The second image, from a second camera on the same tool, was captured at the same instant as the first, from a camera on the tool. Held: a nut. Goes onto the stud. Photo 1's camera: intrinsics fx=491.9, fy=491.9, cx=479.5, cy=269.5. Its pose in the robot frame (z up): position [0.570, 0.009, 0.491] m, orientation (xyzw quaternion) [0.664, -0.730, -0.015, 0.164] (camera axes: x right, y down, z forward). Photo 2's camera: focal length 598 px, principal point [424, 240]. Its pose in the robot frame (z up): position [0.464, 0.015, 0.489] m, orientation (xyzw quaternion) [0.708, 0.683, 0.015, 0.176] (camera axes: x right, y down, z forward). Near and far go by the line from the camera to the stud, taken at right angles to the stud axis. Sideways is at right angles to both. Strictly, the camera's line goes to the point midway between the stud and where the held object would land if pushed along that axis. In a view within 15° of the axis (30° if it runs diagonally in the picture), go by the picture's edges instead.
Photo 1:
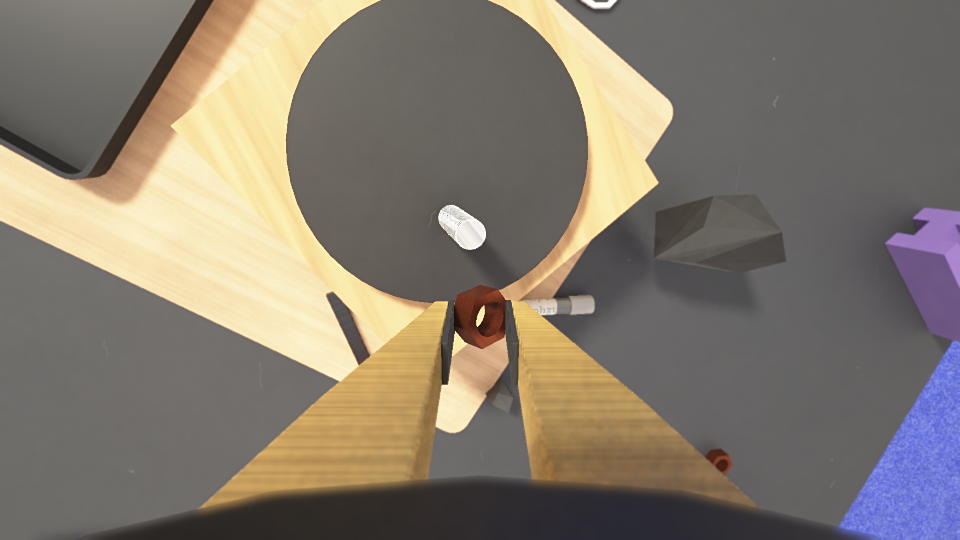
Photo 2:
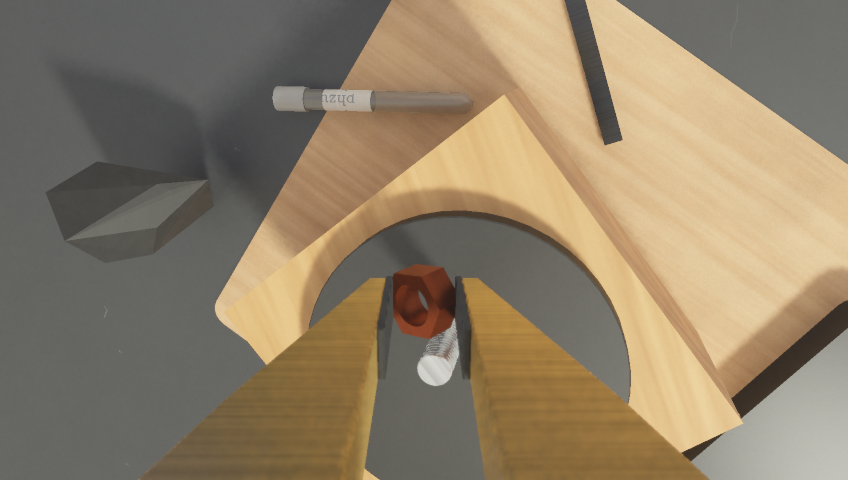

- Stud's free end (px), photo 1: [471, 234]
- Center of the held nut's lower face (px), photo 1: [471, 313]
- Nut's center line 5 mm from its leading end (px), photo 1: [482, 316]
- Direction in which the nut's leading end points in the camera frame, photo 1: [-0.66, -0.15, 0.73]
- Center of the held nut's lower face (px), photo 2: [433, 295]
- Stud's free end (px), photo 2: [433, 370]
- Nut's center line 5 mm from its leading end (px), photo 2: [420, 301]
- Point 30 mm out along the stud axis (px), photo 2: [407, 433]
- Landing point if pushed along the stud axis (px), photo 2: [437, 289]
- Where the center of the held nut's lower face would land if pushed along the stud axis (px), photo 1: [468, 308]
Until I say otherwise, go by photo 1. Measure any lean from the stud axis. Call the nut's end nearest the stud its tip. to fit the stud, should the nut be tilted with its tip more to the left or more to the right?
right
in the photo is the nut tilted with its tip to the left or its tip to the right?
left
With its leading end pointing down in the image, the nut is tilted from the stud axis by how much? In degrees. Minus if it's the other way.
2
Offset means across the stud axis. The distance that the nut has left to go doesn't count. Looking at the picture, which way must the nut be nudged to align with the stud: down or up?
Up
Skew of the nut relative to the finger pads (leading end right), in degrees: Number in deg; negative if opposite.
-41
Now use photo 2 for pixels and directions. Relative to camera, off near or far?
Near
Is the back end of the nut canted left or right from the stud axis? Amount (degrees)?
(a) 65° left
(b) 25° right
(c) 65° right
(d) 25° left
d
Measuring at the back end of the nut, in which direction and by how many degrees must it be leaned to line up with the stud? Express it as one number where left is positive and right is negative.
-25°
